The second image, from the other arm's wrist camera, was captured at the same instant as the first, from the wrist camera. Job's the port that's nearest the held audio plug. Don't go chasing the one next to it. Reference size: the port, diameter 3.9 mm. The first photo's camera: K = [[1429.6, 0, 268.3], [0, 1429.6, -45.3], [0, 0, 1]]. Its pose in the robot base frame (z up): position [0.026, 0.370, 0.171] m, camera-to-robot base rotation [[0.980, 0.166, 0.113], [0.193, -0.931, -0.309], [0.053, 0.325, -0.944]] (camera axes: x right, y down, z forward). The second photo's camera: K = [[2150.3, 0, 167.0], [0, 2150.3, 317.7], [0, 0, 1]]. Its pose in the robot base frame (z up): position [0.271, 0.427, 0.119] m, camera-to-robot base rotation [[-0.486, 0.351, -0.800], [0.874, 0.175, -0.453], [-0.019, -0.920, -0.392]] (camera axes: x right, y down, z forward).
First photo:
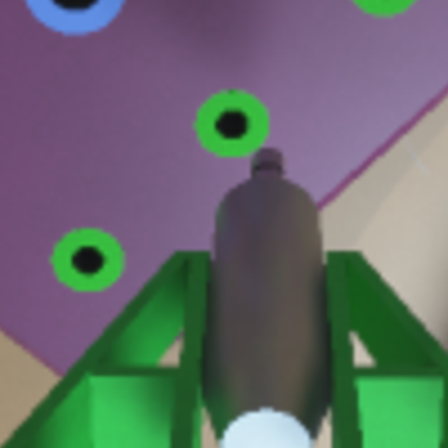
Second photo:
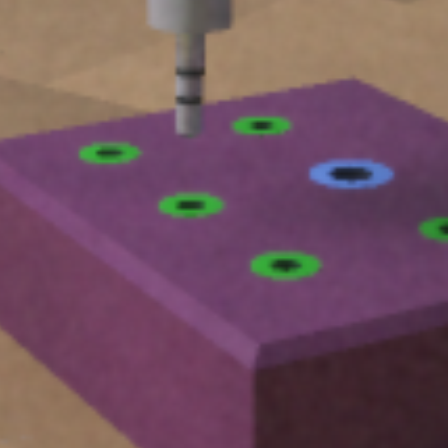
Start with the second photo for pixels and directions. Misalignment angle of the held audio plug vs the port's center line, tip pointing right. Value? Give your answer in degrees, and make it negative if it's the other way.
-1.8

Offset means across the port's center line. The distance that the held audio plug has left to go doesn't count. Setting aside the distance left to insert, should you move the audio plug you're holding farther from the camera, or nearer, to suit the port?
Farther

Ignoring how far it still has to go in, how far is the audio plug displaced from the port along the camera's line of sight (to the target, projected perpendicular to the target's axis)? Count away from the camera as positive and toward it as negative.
-3.6 mm
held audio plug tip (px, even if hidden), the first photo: (268, 159)
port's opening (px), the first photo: (232, 124)
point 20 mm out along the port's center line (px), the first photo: (238, 211)
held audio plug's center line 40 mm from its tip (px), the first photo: (266, 385)
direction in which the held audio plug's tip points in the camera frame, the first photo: [0.00, -0.31, 0.95]
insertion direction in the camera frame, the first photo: [-0.05, -0.32, 0.94]
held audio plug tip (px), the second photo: (188, 134)
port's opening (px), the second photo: (191, 205)
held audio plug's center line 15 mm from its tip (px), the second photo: (190, 15)
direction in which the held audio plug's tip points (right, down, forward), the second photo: [-0.01, 0.94, 0.35]
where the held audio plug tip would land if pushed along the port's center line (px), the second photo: (190, 215)
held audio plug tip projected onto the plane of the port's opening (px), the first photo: (263, 116)

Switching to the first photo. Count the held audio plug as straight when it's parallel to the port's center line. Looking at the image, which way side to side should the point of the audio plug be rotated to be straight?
Left
